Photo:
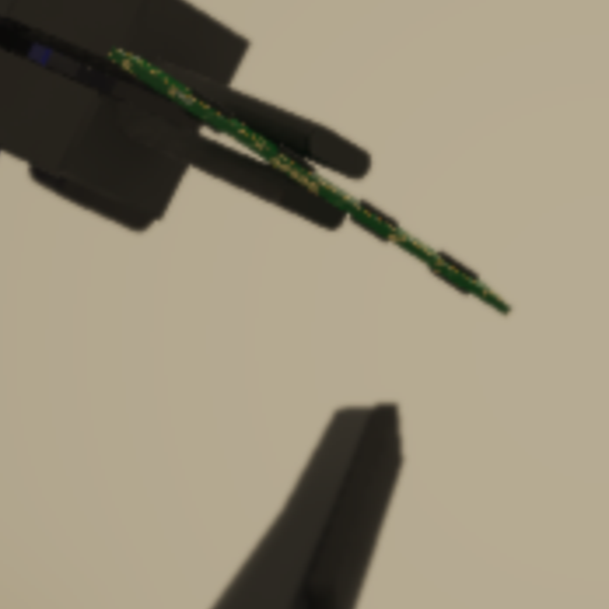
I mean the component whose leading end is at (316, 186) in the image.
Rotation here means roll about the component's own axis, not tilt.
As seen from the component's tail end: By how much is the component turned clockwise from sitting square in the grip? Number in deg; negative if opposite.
-6.6
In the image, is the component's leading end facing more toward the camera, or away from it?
Toward
